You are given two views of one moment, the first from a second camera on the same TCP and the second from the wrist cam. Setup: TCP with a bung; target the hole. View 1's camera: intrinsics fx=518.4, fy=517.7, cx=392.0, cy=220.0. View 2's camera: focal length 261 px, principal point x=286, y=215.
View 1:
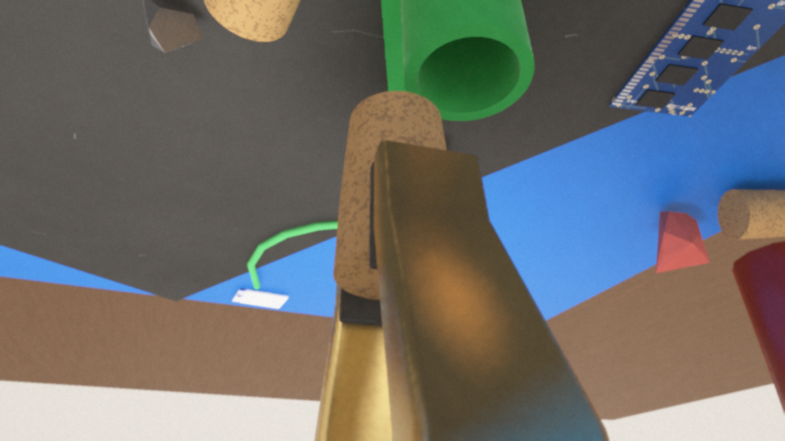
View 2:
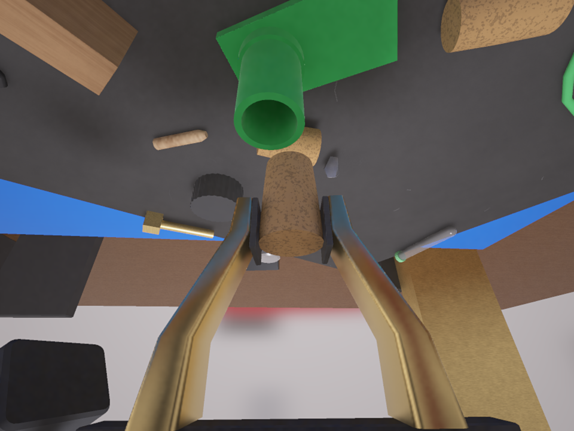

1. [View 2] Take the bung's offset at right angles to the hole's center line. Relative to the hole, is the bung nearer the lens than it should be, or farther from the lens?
Farther
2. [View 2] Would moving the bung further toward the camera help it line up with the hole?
Yes
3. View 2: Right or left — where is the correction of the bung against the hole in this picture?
Left
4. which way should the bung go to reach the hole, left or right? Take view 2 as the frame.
left
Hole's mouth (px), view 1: x=468, y=77
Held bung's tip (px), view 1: x=395, y=124
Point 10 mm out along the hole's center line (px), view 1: x=472, y=107
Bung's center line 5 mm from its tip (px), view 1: x=395, y=139
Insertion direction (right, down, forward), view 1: [-0.02, -0.86, 0.50]
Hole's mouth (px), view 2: x=269, y=124
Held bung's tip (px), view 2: x=289, y=167
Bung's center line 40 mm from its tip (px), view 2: x=291, y=239
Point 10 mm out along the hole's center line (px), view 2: x=269, y=139
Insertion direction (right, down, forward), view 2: [-0.01, -0.86, 0.51]
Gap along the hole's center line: 11.7 mm
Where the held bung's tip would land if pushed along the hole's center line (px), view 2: x=289, y=150
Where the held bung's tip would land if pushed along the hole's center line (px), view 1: x=394, y=90
